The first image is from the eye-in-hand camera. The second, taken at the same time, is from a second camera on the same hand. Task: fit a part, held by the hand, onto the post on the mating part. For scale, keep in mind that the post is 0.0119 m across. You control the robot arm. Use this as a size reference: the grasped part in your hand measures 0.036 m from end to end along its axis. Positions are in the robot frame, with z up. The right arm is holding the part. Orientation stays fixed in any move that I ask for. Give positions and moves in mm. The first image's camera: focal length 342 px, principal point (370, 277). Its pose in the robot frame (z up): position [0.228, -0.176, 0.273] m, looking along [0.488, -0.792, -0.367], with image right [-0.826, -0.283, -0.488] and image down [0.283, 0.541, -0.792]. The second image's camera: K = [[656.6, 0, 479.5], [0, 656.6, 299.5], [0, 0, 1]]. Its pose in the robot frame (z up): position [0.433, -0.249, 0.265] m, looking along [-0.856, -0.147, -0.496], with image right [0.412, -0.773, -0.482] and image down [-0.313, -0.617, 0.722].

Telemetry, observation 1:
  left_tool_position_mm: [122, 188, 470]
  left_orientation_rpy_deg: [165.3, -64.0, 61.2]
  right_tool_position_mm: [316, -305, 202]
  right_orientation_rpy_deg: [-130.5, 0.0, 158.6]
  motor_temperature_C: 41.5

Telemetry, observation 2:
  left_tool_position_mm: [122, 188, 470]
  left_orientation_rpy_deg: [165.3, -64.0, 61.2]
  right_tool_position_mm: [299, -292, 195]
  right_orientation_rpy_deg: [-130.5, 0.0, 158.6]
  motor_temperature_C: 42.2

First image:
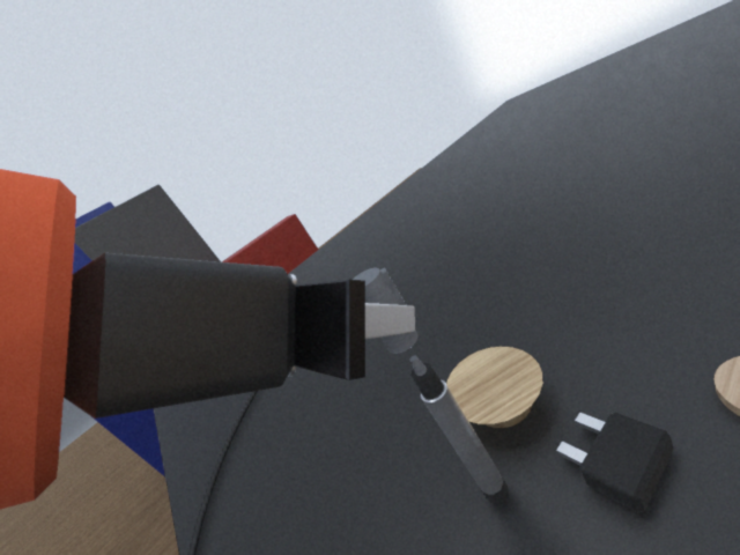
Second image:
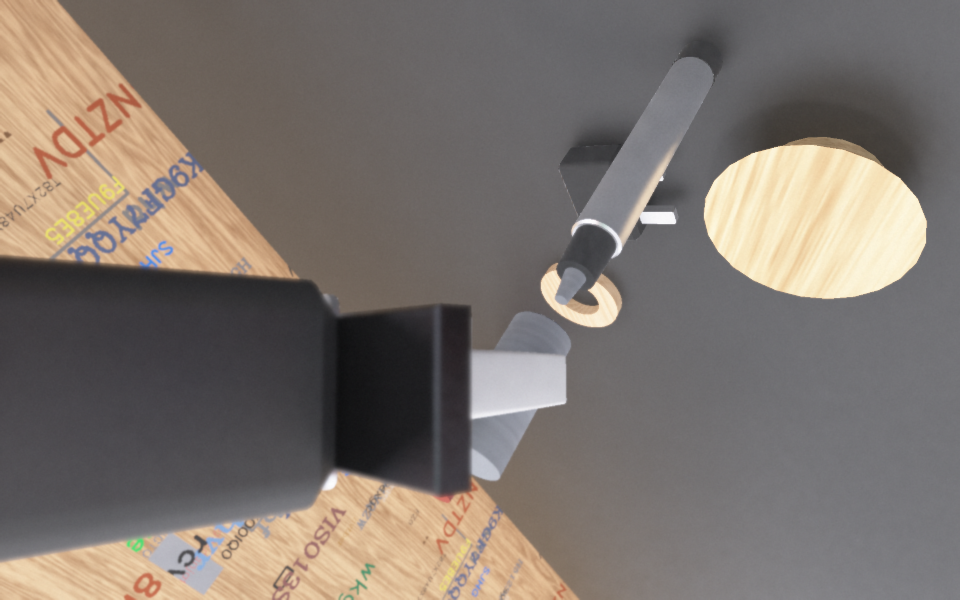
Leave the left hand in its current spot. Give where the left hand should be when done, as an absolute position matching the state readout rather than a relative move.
[122, 188, 470]

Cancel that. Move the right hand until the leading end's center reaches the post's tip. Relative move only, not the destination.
[0, 0, -11]
